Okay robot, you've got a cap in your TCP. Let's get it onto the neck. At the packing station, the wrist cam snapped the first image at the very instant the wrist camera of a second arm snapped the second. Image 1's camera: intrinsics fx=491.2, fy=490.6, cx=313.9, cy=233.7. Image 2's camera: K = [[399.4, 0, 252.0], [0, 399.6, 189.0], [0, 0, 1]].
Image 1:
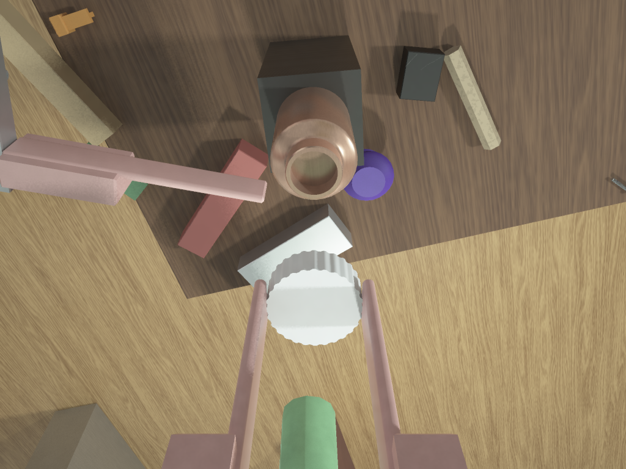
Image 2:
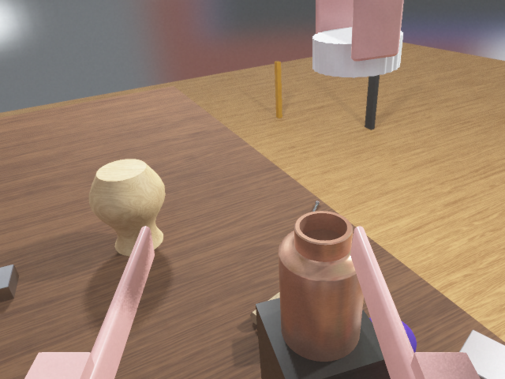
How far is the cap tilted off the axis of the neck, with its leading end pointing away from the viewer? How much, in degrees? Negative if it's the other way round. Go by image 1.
1
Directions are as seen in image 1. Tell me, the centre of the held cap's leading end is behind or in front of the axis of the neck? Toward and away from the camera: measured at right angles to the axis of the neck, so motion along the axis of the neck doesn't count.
Behind
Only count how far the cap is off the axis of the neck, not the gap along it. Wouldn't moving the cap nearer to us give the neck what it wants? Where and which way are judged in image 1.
Yes
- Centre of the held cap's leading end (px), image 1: (314, 288)
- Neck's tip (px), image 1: (314, 173)
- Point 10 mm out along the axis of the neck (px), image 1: (314, 182)
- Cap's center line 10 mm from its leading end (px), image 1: (314, 306)
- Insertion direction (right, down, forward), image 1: [-0.01, -0.53, 0.85]
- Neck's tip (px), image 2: (323, 226)
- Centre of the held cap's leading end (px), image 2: (355, 65)
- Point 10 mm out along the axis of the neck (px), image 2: (323, 208)
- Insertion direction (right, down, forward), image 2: [0.06, 0.86, 0.50]
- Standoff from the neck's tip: 76 mm
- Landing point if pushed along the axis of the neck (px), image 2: (344, 222)
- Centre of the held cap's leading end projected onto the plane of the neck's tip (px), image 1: (313, 194)
